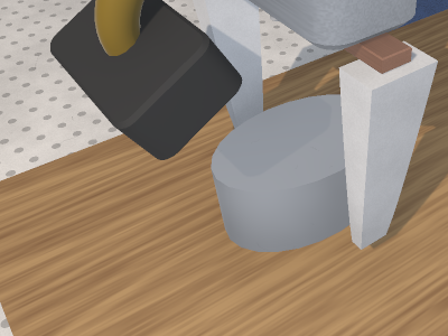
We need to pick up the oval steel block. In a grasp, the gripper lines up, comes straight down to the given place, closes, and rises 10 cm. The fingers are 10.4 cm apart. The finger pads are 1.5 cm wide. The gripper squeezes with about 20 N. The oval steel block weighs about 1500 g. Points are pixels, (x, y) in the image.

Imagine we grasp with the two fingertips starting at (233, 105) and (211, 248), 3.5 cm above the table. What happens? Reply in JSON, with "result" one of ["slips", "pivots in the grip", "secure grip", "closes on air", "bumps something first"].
{"result": "slips"}
